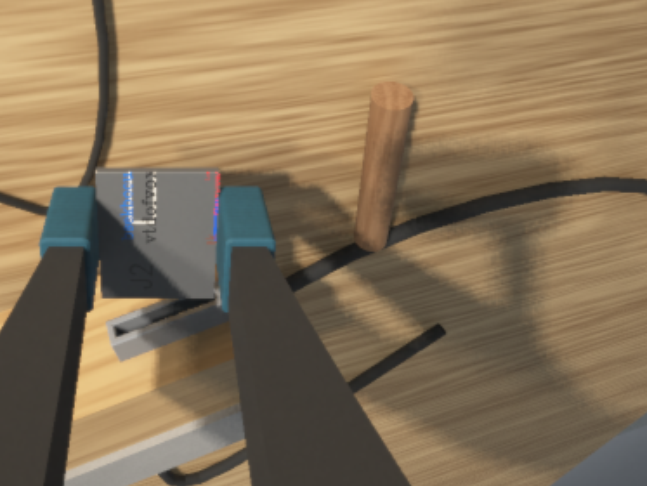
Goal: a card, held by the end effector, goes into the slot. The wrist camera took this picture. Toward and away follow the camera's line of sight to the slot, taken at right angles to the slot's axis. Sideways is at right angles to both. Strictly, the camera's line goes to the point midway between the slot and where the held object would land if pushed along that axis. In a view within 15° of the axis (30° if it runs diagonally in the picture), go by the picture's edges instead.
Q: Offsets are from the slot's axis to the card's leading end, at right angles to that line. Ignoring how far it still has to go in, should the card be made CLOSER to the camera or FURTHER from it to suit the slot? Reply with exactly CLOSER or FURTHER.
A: FURTHER
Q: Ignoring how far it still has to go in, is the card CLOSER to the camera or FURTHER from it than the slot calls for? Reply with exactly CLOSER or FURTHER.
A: CLOSER
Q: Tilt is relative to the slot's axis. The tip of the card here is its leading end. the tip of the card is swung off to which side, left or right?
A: left
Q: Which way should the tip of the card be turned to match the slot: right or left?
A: Right
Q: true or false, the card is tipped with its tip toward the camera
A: true
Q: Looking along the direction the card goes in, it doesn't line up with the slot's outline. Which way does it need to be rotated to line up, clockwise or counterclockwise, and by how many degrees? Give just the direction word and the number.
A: counterclockwise 14
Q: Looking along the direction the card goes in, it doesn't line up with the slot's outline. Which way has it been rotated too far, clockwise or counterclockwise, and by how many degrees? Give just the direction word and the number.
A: clockwise 14
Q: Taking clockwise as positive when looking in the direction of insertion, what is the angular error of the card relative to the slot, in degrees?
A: 14°
